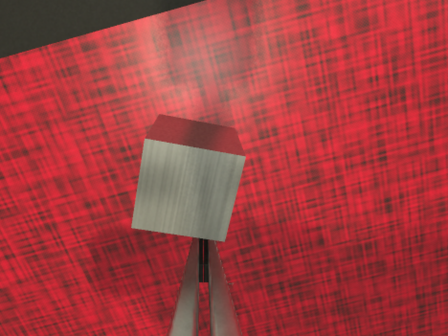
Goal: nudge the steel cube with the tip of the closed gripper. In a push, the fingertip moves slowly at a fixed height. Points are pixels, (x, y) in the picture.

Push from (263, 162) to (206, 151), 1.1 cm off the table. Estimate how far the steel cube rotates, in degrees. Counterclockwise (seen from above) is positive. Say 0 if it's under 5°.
18

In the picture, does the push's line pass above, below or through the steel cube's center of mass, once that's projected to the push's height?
Above it

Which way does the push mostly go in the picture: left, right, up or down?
left
